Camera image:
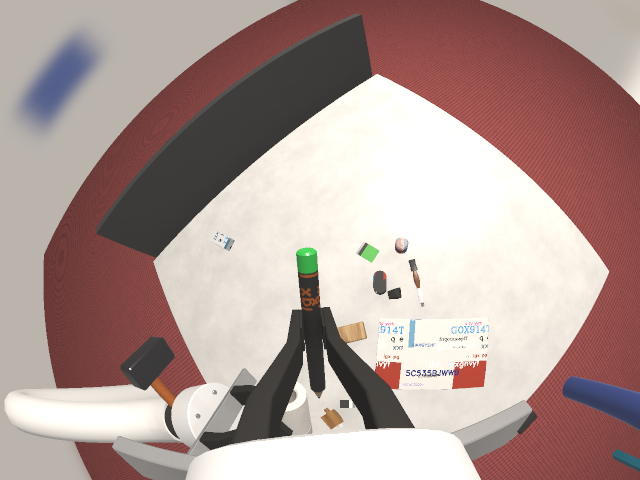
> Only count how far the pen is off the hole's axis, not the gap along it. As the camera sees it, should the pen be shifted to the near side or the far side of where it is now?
the far side
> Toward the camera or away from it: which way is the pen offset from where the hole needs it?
Toward
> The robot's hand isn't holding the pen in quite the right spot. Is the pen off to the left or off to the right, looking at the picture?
It's off to the right.
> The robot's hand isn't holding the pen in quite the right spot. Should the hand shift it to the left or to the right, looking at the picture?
It should shift it to the left.
